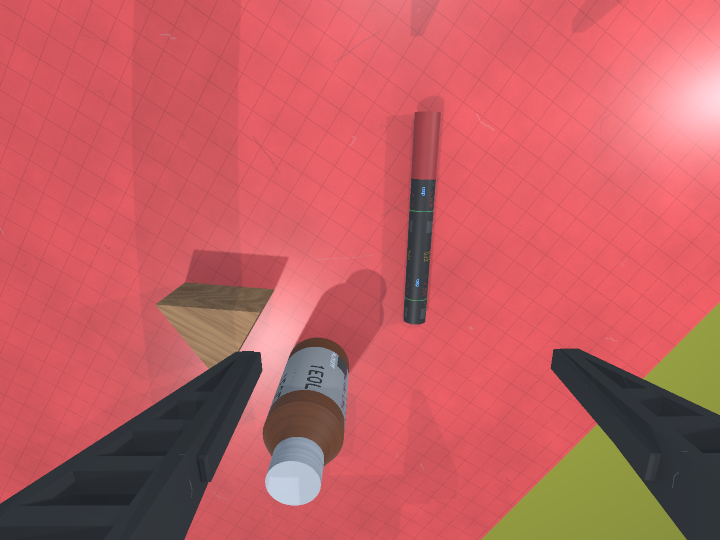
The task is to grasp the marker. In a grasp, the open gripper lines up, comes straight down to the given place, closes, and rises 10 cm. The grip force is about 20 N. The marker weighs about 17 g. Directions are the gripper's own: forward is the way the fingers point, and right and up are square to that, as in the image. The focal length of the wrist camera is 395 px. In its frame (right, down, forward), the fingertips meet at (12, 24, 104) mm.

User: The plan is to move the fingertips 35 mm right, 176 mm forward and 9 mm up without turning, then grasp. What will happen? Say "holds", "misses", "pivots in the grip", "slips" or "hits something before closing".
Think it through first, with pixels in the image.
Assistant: Open fingertips: (375, 216) and (487, 214)
Their height above the table: 4 mm
Way in: clear.
The fingers overlap it by 13 mm from their tips.
Width at the pads: 16 mm
Once gripped, the pads press on it head-on.
Weight: about 17 g
Center of mass: (420, 223), 5 mm horizontally from the middle of where it's gripped
The pads can hold that.
Answer: holds
